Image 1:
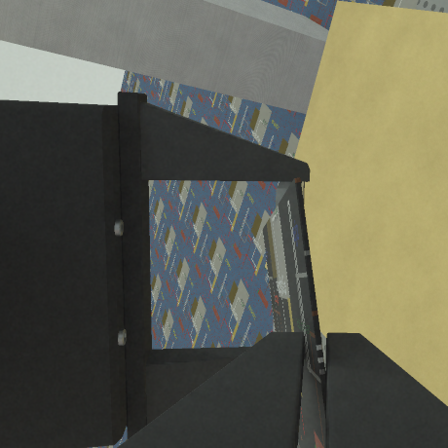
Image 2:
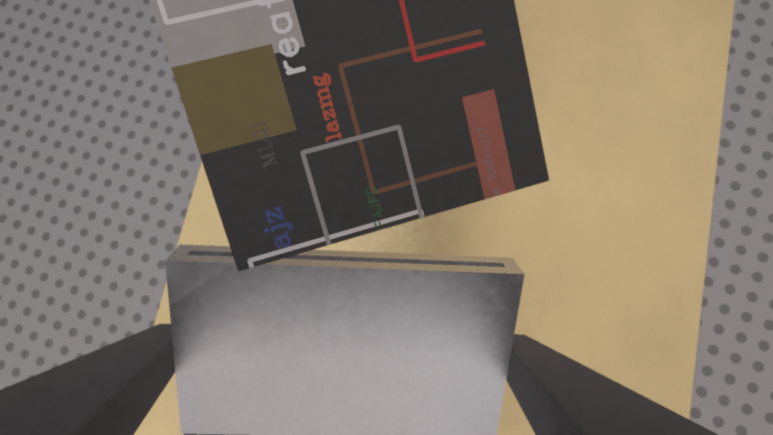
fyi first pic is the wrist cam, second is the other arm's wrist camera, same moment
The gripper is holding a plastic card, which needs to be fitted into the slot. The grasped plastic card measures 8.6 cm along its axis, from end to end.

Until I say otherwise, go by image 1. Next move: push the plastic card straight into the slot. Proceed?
No. Swing the plastic card's back end 5 degrees left and 19 degrees farther from the camera, pivoting on its tip. Twist it 8 degrees clockwise, as seen from its back end. Shift the plastic card 0.9 mm right and 8.4 mm closer to the camera. Then push it straight in.
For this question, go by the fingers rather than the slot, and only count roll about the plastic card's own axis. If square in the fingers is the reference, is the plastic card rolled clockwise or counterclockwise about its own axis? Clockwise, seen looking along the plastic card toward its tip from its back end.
Counterclockwise
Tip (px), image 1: [274, 318]
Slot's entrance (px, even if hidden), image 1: [285, 284]
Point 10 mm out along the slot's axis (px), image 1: [283, 295]
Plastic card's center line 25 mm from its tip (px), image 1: [282, 324]
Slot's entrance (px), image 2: [349, 258]
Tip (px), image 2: [399, 224]
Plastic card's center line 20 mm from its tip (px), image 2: [368, 103]
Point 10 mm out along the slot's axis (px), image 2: [351, 204]
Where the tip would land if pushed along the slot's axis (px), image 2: [396, 266]
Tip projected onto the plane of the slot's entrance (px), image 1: [277, 309]
